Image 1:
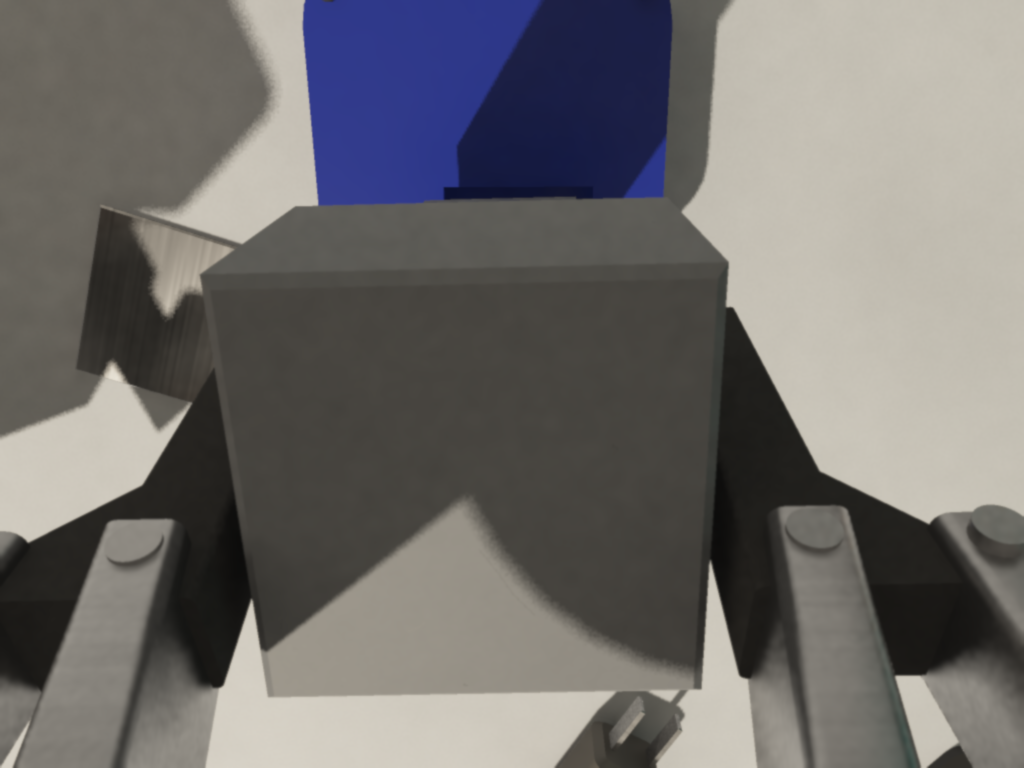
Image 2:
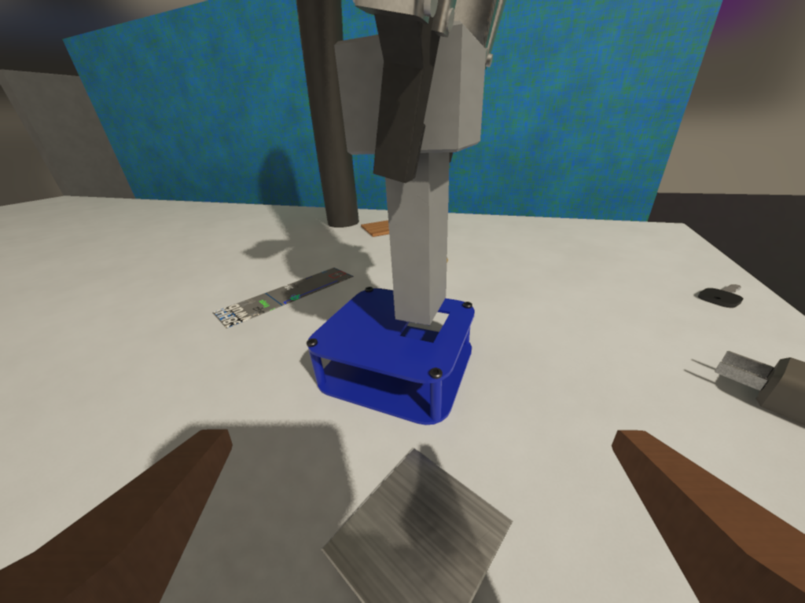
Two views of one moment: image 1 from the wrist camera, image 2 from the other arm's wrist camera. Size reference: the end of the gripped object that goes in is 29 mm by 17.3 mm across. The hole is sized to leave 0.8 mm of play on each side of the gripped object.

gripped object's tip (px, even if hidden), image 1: (501, 242)
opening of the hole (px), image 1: (518, 233)
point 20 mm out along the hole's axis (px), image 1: (518, 254)
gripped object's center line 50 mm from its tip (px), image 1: (493, 316)
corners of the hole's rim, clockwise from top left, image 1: (443, 187), (593, 186), (590, 277), (446, 277)
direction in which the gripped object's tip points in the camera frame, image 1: [0.00, -0.36, 0.93]
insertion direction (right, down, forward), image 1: [0.00, -0.36, 0.93]
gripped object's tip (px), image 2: (422, 308)
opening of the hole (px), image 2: (425, 322)
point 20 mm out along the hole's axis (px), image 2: (424, 289)
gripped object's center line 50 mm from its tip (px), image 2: (420, 208)
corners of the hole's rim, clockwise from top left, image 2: (418, 306), (450, 311), (433, 343), (397, 335)
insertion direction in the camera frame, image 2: [0.05, 0.87, 0.49]
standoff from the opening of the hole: 11.0 mm
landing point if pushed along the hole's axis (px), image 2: (422, 326)
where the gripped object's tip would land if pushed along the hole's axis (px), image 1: (502, 231)
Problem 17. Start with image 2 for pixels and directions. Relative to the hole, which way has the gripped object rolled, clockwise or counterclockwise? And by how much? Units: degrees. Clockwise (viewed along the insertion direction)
counterclockwise, 1.1°
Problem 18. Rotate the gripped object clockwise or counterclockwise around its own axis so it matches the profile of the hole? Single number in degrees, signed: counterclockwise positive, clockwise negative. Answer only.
-1.1
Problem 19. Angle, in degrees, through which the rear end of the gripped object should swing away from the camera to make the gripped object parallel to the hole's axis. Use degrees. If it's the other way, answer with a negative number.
0.0
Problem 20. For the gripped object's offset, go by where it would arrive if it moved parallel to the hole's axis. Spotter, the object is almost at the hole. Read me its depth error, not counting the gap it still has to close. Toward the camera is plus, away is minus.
+3.0 mm
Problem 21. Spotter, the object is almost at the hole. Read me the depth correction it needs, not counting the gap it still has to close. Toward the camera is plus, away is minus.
-3.0 mm
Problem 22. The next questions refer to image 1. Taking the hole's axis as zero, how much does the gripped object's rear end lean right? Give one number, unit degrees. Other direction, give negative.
0.0
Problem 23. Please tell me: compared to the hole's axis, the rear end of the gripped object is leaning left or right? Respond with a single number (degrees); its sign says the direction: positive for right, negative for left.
0.0
